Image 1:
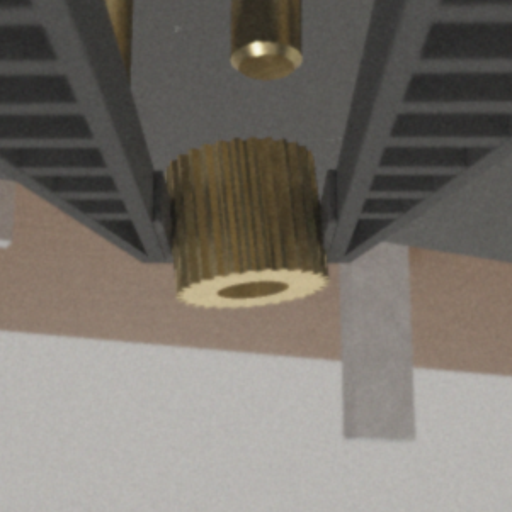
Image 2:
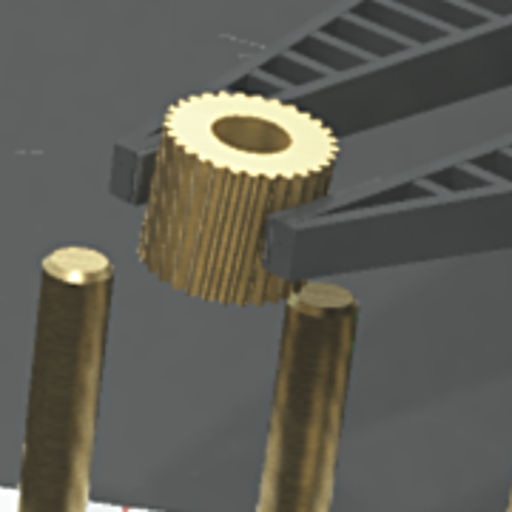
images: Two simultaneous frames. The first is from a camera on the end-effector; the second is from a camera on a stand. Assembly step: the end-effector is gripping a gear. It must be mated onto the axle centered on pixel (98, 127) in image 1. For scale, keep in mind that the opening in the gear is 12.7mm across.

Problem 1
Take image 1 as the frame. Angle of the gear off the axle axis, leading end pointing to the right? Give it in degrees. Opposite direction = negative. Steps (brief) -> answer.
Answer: Leading end at (239, 166)
20 mm back along its center line: (251, 273)
If it were straight, that would be at (239, 274)
The difference has a component of 11.7 px to the right
At about 5.72 px/mm, that's 11.7 / 5.72 = 2.0 mm
Its tail end leans asin(2.0 / 20) = 6° that way, so its leading end points to the left
Answer: -6

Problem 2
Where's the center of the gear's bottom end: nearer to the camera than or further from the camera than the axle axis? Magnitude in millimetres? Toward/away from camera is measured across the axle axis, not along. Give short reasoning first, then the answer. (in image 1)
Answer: Image 1: leading end at (239, 166), axle at (98, 127)
Image 2: leading end at (223, 262), axle at (79, 260)
Let g be the gap along the axis, d the offset away from image 1's camera, and s the offset to the right in image 1
s ≈ 26.0 mm
In image 1 it looks 5.1 mm out along the axis: 0.92 g + 0.39 d - 0.03 s = 5.1
In image 2 it looks 22.2 mm across the axis (right is positive): -0.75 d + 0.67 s = 22.2
Solving: g = 9.1 mm, d = -6.4 mm
Answer: Nearer, 6.4 mm

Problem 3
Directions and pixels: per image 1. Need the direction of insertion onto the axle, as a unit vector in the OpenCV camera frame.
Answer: [0.00, -0.97, 0.23]

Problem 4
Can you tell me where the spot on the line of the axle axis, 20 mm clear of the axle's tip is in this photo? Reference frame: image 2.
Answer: (92, 147)

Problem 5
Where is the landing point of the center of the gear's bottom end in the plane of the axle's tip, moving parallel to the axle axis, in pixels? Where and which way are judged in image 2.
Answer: (216, 315)

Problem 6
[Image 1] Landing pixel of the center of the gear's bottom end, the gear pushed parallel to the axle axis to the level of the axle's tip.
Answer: (240, 118)

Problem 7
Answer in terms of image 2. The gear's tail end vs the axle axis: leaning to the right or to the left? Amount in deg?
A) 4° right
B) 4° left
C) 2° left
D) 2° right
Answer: A

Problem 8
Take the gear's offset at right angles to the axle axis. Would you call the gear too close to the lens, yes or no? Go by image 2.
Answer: Yes

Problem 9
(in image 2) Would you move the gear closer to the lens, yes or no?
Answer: No
